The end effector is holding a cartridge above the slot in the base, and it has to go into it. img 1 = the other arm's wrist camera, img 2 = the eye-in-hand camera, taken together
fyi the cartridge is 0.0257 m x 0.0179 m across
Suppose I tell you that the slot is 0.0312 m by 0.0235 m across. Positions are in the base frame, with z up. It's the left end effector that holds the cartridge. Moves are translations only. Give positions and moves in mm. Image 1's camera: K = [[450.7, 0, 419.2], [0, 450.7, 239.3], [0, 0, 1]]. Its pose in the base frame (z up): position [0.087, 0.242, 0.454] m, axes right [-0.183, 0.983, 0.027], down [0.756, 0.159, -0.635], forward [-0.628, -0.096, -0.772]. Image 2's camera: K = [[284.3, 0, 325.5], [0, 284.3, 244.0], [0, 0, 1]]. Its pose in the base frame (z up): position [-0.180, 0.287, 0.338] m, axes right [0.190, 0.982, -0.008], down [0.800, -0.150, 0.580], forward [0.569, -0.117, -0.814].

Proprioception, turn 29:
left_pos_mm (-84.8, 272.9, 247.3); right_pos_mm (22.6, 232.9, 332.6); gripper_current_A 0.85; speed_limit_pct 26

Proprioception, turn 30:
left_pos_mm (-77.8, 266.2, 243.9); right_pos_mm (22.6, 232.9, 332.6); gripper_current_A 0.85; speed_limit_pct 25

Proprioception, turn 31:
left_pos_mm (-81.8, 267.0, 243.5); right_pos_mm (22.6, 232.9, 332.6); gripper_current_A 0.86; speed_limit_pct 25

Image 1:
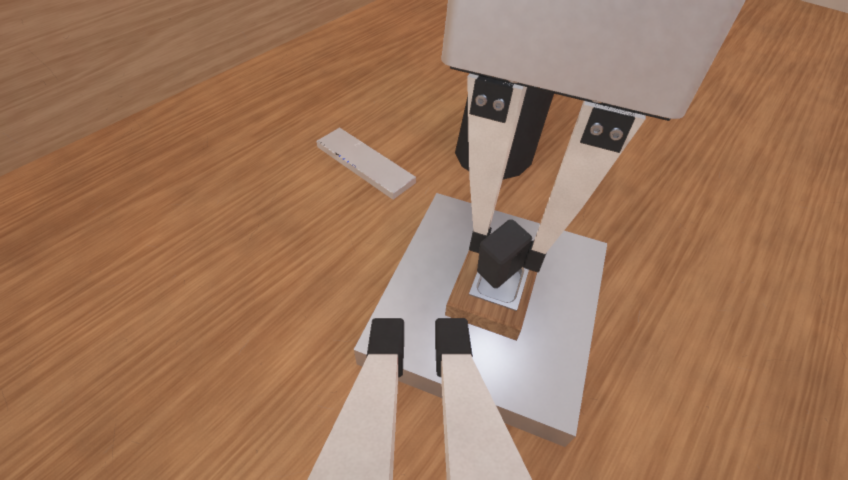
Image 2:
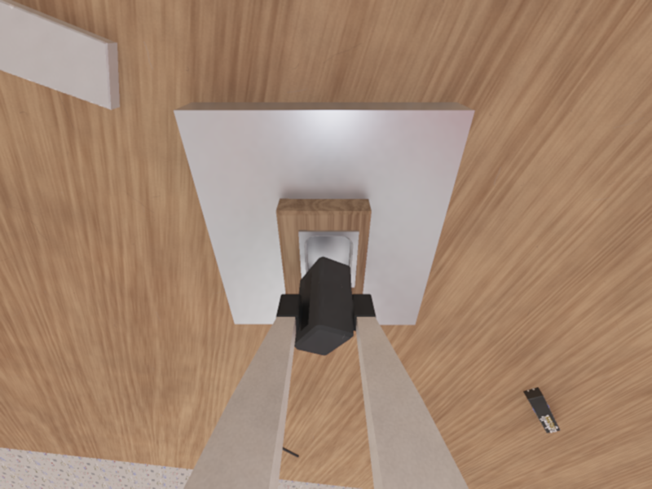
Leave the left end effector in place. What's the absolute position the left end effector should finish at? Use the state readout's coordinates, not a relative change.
(-81.8, 267.0, 243.5)
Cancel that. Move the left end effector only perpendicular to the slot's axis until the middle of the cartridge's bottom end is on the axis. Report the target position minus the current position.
(0.4, 2.0, 0.0)
